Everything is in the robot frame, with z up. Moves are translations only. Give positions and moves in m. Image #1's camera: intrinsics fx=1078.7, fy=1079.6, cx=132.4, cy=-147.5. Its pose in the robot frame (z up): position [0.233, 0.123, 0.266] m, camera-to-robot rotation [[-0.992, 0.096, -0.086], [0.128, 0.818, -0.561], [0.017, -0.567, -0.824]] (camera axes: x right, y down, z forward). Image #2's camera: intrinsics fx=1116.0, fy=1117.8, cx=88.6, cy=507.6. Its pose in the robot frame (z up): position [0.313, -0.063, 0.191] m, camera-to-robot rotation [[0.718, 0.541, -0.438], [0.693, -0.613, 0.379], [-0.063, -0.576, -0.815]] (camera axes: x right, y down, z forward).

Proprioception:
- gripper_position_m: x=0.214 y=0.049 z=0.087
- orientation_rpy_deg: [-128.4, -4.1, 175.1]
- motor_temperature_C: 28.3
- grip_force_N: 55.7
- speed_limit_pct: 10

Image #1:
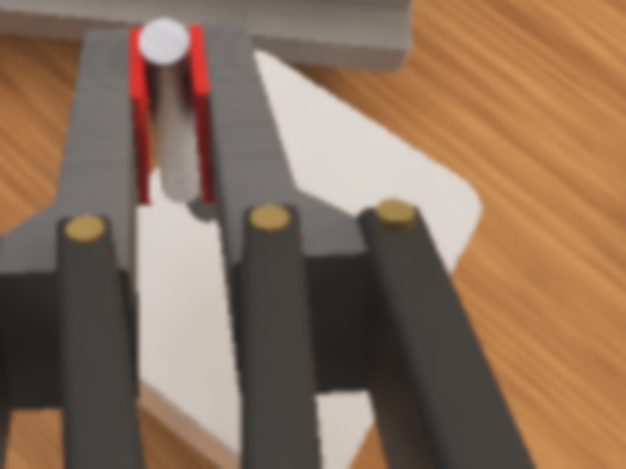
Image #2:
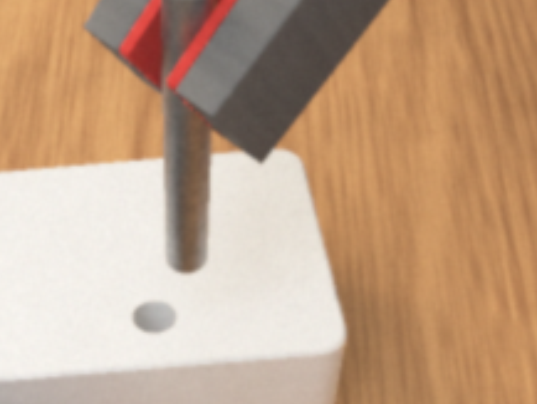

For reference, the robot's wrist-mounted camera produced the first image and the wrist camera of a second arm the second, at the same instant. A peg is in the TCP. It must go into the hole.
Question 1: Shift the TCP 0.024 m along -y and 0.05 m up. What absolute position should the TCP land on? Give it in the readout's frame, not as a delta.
x=0.214 y=0.025 z=0.137

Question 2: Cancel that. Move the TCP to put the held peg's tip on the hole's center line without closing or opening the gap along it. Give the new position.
x=0.207 y=0.048 z=0.087
